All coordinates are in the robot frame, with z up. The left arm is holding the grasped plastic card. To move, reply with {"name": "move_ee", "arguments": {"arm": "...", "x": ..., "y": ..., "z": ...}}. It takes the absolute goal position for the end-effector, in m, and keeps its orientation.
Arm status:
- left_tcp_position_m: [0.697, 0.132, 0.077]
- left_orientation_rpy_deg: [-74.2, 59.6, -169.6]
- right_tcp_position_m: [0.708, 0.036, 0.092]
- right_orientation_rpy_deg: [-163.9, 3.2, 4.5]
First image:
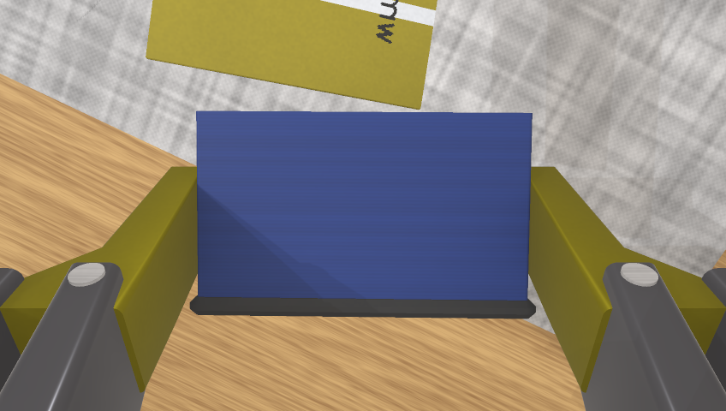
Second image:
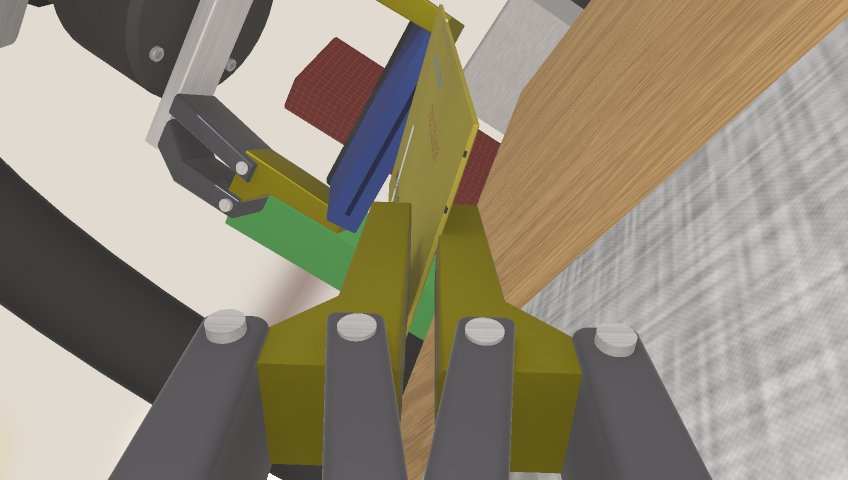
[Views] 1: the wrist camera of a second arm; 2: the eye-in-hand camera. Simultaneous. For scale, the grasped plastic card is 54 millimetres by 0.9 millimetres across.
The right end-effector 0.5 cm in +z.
{"name": "move_ee", "arguments": {"arm": "right", "x": 0.708, "y": 0.036, "z": 0.097}}
